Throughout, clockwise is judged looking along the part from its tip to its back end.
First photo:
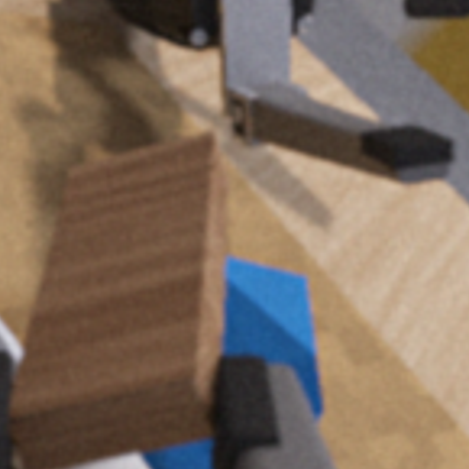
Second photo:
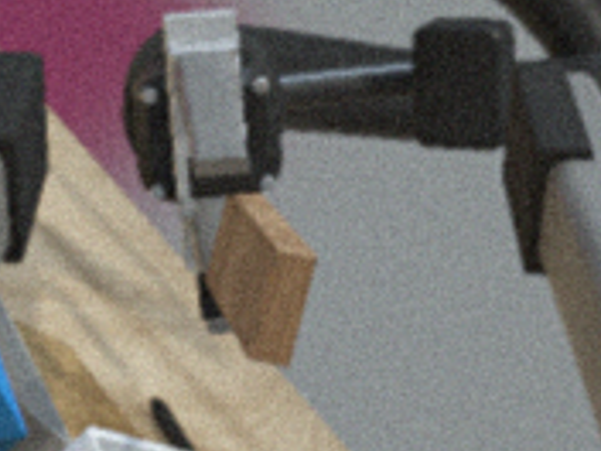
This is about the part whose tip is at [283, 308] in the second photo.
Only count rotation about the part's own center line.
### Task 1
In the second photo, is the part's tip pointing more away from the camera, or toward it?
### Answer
toward

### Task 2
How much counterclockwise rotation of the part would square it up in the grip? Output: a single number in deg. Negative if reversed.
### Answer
19
